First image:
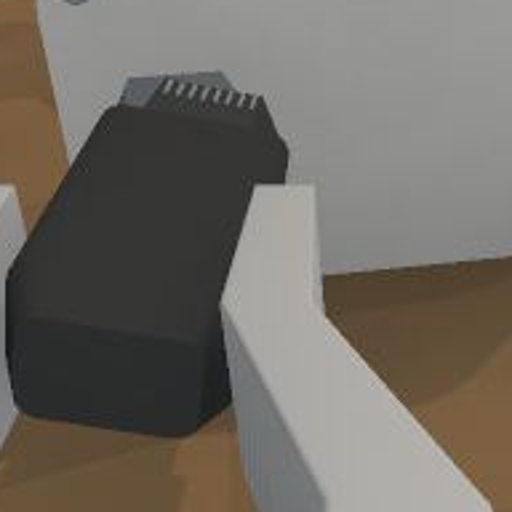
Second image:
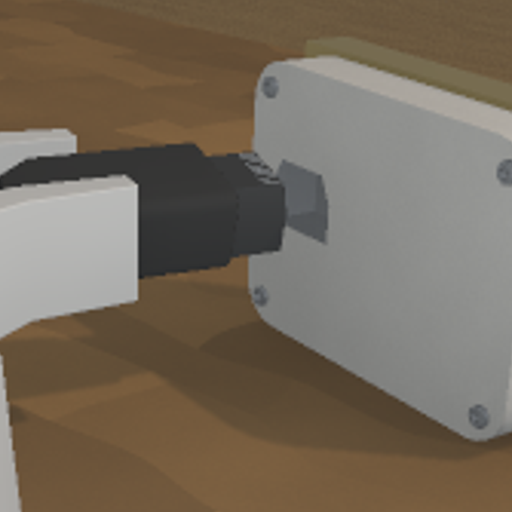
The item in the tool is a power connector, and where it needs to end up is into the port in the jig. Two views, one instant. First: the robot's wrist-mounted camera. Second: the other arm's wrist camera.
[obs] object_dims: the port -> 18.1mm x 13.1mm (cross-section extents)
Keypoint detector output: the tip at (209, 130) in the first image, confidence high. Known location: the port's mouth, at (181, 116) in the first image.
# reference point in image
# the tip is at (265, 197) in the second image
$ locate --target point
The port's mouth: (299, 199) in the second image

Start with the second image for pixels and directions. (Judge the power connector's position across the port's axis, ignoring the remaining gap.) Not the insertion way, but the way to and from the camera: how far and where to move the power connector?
6 mm farther from the camera
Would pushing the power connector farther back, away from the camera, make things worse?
No
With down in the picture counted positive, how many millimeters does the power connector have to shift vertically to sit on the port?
2 mm
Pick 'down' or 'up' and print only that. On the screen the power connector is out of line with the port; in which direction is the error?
up
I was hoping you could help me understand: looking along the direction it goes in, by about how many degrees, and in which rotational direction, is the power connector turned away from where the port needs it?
13° clockwise
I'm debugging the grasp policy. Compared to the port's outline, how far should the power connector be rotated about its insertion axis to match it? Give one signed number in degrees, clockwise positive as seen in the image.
-13°
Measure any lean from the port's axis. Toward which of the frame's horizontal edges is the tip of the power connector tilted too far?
Toward the bottom edge
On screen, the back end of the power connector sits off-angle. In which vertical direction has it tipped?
Up
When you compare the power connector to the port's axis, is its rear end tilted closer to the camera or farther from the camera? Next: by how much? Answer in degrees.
farther, 9°
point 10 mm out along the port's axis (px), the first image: (177, 150)
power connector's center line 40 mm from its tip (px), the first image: (132, 320)
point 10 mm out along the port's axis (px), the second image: (258, 206)
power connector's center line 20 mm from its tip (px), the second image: (166, 208)
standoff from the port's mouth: 12 mm
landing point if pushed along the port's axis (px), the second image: (315, 188)
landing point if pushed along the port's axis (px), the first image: (212, 91)
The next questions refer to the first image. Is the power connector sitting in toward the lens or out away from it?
in
